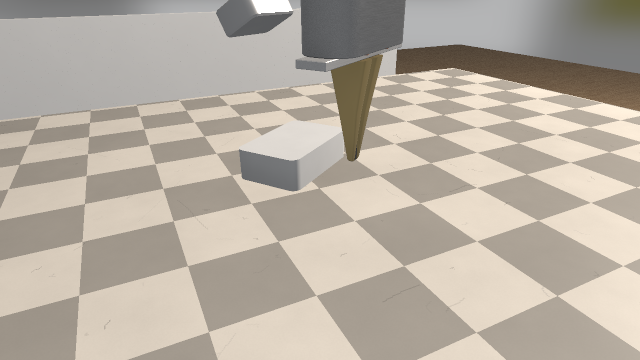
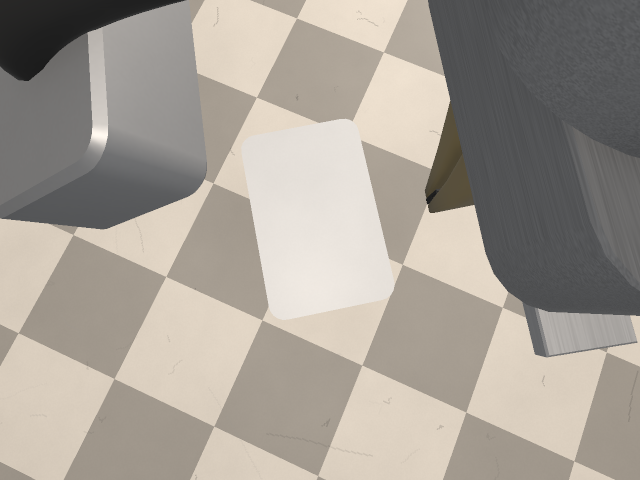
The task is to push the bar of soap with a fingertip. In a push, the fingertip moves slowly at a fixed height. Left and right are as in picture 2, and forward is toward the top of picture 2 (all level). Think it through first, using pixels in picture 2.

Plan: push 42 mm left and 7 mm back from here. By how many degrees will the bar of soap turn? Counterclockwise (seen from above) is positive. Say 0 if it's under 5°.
Center of mass: [315, 220]
Path: [430, 201] to [348, 213]
The line of the push goes through the center of mass.
That leaves almost no lever to turn it.
Answer: 0
